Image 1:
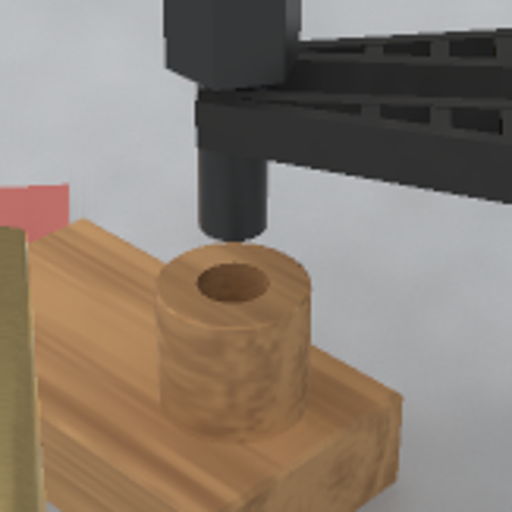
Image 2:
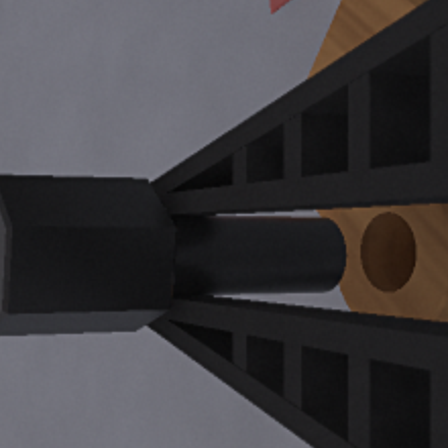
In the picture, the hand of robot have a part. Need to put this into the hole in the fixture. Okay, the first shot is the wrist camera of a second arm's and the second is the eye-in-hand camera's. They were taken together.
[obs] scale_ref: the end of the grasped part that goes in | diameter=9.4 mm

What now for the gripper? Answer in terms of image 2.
It's lined up and straight, so guide it straight in.
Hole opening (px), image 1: (233, 282)
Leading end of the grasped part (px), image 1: (233, 223)
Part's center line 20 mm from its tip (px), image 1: (233, 91)
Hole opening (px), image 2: (387, 252)
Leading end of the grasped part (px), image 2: (321, 254)
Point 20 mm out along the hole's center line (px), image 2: (249, 252)
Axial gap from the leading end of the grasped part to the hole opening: 9.9 mm
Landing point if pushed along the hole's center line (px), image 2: (387, 254)
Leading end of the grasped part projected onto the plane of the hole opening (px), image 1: (233, 283)
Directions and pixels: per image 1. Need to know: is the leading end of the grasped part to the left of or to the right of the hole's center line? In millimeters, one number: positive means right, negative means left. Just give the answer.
0.1
